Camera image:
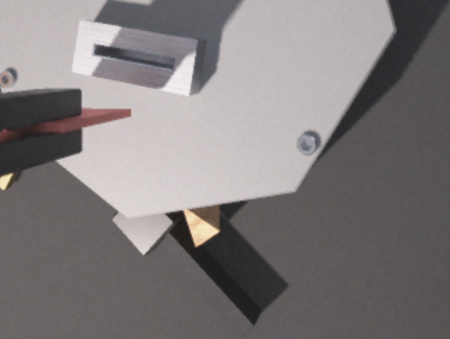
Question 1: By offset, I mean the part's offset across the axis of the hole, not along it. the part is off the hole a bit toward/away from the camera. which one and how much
away, 10 mm
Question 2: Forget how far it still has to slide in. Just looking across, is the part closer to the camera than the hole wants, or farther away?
farther away
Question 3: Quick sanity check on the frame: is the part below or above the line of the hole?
Below
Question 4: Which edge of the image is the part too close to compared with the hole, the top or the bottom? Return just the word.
bottom
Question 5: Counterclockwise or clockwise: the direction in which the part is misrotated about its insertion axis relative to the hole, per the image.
counterclockwise
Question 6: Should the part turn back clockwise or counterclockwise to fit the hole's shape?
clockwise
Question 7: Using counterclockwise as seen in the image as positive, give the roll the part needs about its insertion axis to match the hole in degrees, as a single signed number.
-11
